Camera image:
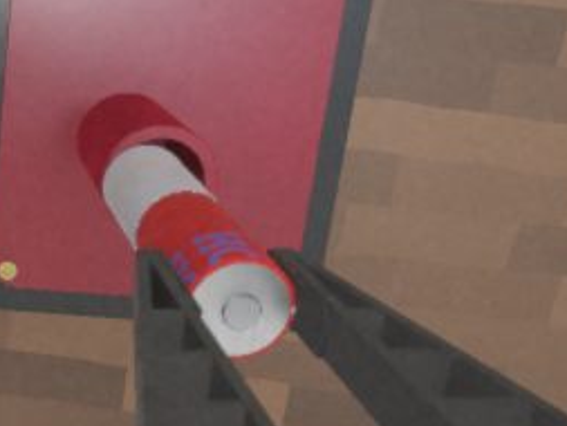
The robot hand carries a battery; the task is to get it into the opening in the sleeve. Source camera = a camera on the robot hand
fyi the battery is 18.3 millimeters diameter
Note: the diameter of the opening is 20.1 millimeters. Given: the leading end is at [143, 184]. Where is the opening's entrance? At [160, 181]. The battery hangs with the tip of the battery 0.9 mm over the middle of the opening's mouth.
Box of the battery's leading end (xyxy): [102, 145, 183, 221]
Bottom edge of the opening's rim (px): [156, 224]
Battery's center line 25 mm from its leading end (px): [173, 223]
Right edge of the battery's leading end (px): [183, 183]
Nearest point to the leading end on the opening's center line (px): [160, 182]
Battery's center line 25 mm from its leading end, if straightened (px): [166, 214]
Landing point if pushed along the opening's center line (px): [142, 183]
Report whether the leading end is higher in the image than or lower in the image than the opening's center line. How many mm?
0.4 mm lower
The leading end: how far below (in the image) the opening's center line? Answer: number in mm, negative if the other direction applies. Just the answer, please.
0.4
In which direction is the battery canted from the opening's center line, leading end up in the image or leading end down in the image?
Up
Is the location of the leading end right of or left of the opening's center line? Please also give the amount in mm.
3.9 mm left
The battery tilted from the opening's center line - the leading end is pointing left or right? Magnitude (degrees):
3 degrees left
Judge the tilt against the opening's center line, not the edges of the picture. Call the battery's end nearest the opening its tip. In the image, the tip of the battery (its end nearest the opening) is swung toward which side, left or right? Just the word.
left
